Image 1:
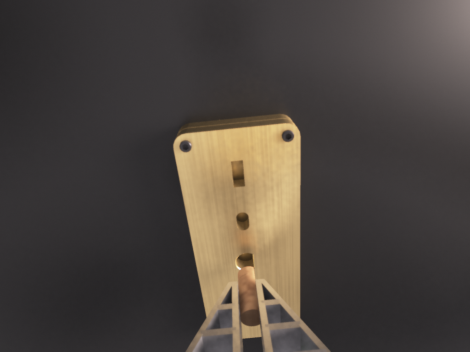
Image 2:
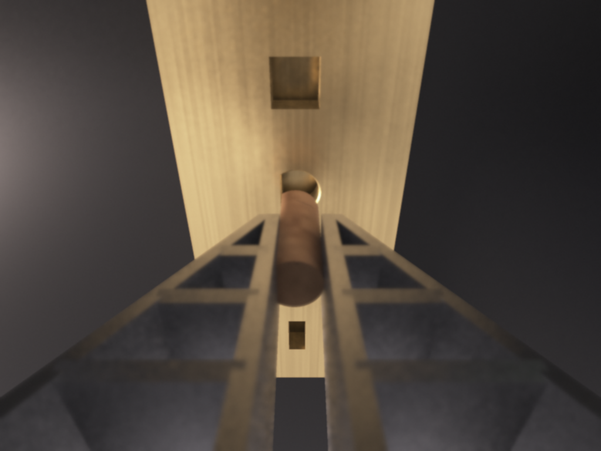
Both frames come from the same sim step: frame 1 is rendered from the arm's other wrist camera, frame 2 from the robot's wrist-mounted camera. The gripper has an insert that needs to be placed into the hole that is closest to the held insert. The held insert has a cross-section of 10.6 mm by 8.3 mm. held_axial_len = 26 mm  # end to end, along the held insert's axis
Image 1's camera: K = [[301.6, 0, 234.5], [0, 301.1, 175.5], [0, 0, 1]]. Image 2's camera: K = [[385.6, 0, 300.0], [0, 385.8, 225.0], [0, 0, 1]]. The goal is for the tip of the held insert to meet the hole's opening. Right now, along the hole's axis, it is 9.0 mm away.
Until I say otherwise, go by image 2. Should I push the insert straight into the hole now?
Yes. It's lined up and straight, so guide it straight in.

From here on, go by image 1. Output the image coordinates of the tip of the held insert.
(248, 274)

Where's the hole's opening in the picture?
(246, 262)

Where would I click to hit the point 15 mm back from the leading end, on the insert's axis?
(250, 298)

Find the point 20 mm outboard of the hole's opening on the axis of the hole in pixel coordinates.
(249, 291)

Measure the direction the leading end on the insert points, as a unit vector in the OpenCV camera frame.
[-0.04, -0.44, 0.90]

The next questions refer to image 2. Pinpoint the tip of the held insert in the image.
(295, 210)

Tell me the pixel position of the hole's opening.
(295, 192)

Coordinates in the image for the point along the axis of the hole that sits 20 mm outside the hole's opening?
(295, 237)

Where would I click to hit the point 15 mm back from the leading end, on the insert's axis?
(294, 249)

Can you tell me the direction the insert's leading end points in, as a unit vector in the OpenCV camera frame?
[0.00, -0.54, 0.84]

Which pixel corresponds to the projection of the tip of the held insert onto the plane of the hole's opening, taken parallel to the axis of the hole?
(295, 192)

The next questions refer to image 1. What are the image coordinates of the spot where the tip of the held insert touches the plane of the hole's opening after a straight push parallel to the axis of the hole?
(246, 262)
